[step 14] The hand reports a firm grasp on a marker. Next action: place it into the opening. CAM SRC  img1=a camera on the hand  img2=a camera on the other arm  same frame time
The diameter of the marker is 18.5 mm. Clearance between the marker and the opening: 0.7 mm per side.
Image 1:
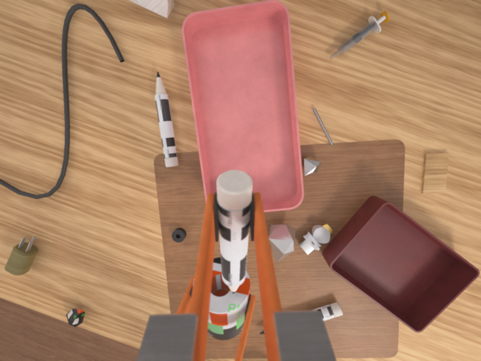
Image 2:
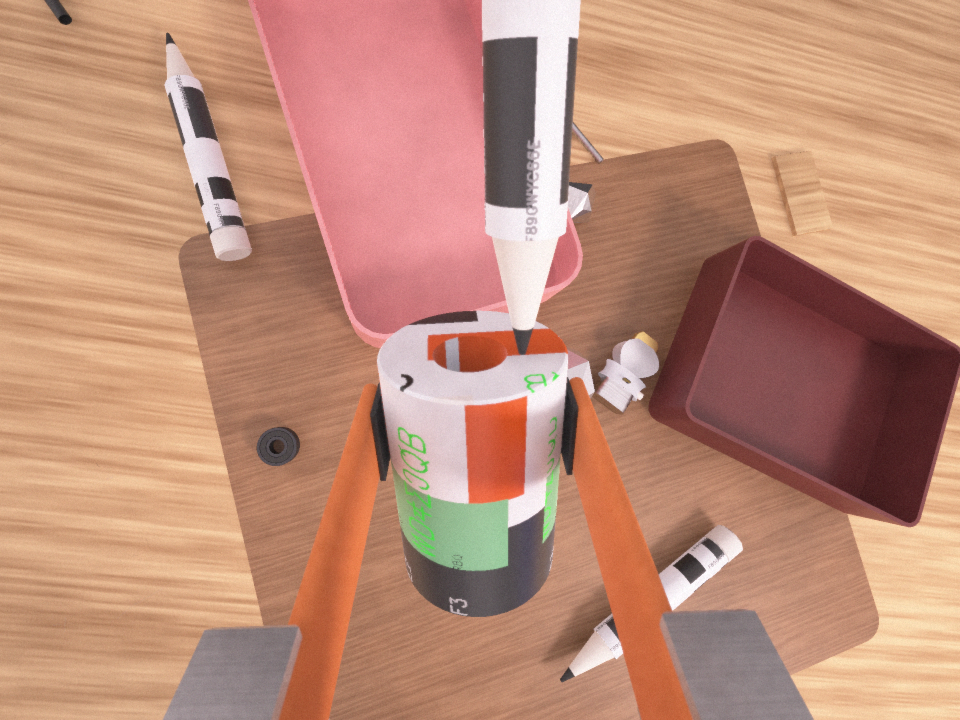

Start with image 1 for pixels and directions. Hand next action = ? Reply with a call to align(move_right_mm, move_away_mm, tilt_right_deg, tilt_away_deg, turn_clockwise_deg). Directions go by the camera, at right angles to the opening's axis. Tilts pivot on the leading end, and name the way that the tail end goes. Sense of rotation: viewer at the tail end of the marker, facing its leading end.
align(-11.5, 8.0, -1, -1, 0)
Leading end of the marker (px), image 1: (233, 292)
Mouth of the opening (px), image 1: (220, 285)
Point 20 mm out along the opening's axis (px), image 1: (219, 274)
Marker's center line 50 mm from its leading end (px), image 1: (233, 263)
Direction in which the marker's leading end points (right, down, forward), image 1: [-0.02, 0.74, 0.68]
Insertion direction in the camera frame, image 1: [-0.01, 0.72, 0.69]
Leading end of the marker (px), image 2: (522, 353)
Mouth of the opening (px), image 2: (469, 353)
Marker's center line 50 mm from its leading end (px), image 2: (527, 145)
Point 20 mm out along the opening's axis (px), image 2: (467, 282)
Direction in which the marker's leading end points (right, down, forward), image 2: [0.02, 0.88, 0.47]
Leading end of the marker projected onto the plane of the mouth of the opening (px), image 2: (522, 357)
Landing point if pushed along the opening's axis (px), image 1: (233, 293)
